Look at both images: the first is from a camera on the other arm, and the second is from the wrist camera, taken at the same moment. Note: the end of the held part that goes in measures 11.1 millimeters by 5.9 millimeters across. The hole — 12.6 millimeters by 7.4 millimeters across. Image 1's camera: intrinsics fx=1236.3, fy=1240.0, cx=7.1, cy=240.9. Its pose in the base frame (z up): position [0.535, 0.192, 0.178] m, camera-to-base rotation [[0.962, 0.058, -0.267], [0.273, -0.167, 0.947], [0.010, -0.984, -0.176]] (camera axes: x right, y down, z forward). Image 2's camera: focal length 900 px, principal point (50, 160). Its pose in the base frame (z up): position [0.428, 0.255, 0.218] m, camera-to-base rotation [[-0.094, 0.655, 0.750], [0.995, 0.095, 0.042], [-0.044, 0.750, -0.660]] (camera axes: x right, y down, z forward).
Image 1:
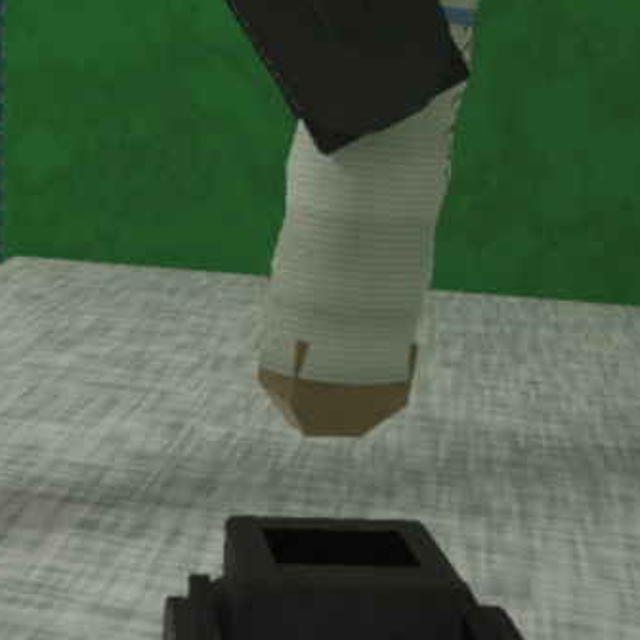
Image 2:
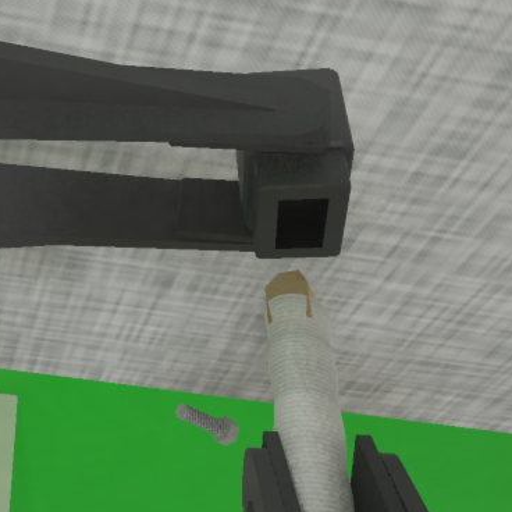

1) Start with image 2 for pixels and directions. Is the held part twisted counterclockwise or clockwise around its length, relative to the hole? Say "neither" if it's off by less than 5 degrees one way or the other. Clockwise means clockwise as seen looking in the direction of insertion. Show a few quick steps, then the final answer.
Across its leading end, its midline runs from (283, 281) to (303, 278)
Matched to the hole, that would run from (283, 279) to (303, 279)
So it's rolled about 18° counterclockwise
Answer: counterclockwise
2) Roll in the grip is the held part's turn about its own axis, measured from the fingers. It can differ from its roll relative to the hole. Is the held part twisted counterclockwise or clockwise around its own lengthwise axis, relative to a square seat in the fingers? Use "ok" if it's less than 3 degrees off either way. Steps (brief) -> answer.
Across its leading end, its midline runs from (283, 281) to (303, 278)
Square in the fingers, that would run from (283, 279) to (303, 279)
So it's rolled about 24° counterclockwise
Answer: counterclockwise
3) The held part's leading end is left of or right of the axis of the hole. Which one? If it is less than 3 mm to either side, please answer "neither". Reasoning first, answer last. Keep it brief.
Leading end at (293, 279), hole at (301, 224)
Gap along the axis ≈ 11.8 mm
Pushed straight in, it lands at (284, 215)
Its miss has a component of 14.9 px left
Scale that way ≈ 6.68 px/mm
Offset = 14.9 / 6.68 = 2.2 mm
Answer: neither
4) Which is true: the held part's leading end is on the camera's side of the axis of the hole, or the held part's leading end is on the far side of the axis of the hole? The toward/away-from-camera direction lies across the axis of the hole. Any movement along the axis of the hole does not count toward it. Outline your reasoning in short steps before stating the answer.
Image 2: leading end at (293, 279), hole at (301, 224)
Image 1: leading end at (325, 431), hole at (338, 547)
Let g be the gap along the axis, d the offset away from image 2's camera, and s the offset to the right in image 2
s ≈ -2.2 mm
In image 2 it looks 7.8 mm out along the axis: 0.8 g + 0.6 d + 0.01 s = 7.8
In image 1 it looks -1.8 mm across the axis (right is positive): 0.93 d - 0.37 s = -1.8
Solving: g = 11.9 mm, d = -2.8 mm
Answer: camera's side
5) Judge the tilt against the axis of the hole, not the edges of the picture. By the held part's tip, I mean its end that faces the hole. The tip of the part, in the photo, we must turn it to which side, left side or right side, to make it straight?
left
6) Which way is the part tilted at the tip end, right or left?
Right
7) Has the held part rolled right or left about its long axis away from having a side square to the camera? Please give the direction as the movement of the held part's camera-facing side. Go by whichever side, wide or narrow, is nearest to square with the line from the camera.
left
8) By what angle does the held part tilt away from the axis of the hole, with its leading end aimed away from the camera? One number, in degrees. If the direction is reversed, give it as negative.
-5
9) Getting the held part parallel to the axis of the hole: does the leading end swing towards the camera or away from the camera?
away
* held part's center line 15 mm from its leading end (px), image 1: (353, 260)
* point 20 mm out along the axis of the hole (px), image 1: (353, 330)
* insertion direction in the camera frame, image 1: [-0.01, 0.98, 0.20]
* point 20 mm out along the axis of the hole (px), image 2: (318, 337)
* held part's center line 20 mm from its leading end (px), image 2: (307, 413)
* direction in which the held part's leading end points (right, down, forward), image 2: [0.06, -0.81, 0.58]
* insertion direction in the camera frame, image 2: [0.06, -0.75, 0.66]
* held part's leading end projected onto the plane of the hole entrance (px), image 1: (316, 559)
